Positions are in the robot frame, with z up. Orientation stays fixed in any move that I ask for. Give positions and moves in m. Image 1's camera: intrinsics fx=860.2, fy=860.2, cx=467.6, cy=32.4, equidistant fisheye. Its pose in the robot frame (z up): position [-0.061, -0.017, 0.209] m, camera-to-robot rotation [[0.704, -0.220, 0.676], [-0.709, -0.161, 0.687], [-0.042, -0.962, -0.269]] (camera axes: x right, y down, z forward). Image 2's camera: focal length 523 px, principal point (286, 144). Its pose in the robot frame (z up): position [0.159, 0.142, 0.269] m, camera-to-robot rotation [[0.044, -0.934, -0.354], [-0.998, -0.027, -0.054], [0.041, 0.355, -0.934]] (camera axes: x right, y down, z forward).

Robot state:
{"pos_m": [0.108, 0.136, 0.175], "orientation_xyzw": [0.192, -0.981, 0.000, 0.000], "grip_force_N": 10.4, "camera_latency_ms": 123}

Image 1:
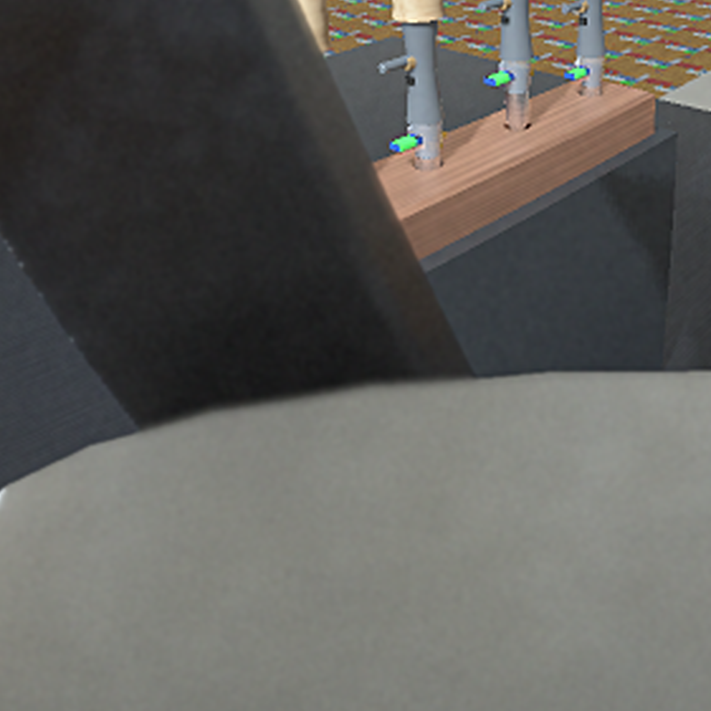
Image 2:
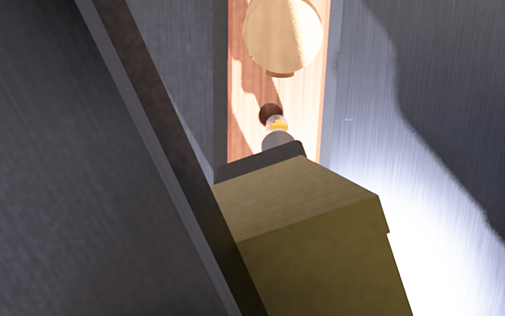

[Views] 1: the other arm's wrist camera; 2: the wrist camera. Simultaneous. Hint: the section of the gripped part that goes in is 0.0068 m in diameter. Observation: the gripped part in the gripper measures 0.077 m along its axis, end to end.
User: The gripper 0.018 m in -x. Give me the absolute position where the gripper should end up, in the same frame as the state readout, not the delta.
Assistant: [0.090, 0.136, 0.175]

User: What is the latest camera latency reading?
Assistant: 123 ms
